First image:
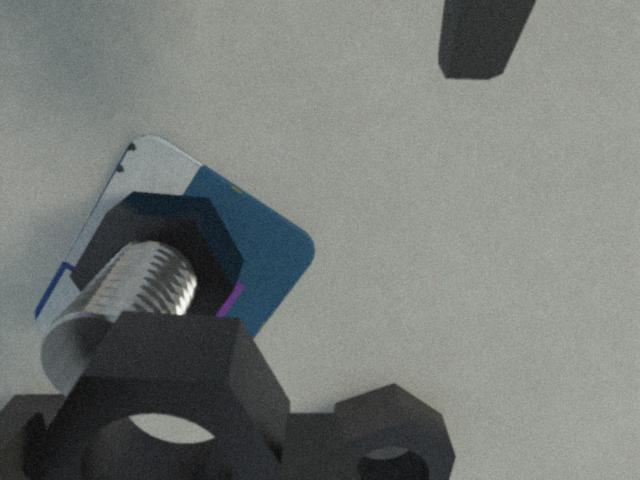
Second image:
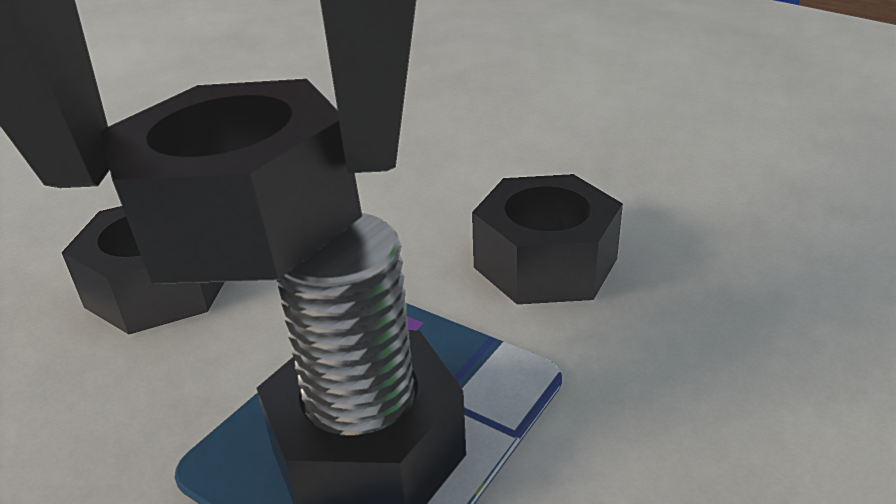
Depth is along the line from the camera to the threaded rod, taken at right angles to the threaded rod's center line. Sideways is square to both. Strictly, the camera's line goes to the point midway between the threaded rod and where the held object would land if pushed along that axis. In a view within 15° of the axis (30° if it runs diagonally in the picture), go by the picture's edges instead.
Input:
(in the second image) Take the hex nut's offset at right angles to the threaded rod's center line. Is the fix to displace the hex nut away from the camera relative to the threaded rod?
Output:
No
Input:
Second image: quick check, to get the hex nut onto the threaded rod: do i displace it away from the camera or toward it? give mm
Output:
toward the camera, 8.9 mm
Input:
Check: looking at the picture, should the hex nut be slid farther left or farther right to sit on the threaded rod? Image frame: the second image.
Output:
Farther right
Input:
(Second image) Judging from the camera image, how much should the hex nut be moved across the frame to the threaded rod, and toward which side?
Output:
12.6 mm toward the right
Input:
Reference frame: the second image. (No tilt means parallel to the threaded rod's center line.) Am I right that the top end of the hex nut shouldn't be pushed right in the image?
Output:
No
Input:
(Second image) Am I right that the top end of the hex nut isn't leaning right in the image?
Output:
Yes
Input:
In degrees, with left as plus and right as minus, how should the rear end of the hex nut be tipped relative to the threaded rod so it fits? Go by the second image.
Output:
-2°
